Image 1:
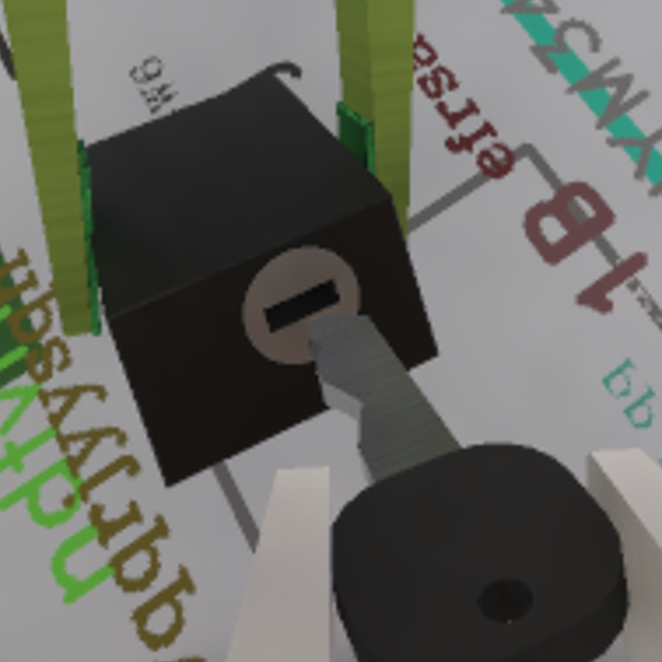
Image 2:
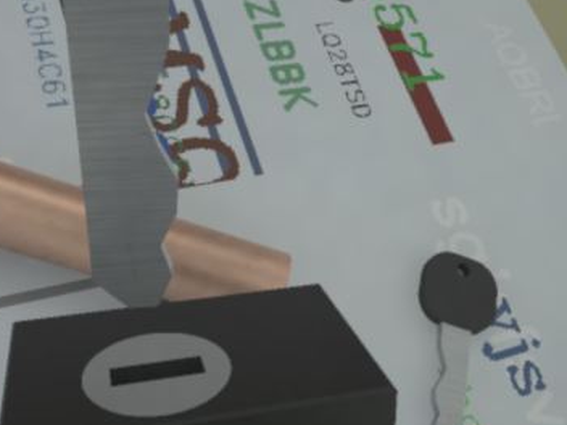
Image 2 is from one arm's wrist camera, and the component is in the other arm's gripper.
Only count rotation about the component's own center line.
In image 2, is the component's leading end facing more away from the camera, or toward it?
Away

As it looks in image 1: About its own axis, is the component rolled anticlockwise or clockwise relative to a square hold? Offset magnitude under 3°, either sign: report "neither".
Anticlockwise

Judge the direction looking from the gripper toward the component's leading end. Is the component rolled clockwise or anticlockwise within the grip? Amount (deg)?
Anticlockwise, 9°

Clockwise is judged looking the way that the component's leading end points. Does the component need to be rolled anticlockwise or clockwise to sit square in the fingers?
Clockwise
